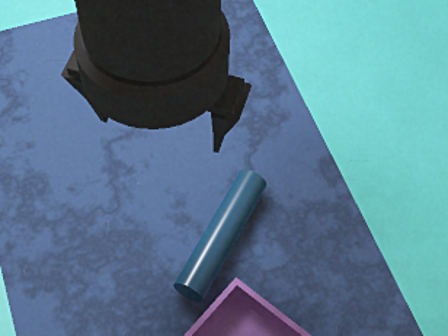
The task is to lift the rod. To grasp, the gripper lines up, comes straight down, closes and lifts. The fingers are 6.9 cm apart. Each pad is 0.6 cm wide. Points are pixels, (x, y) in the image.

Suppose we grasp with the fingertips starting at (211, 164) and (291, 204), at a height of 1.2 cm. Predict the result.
It's held firmly, and lifts cleanly.
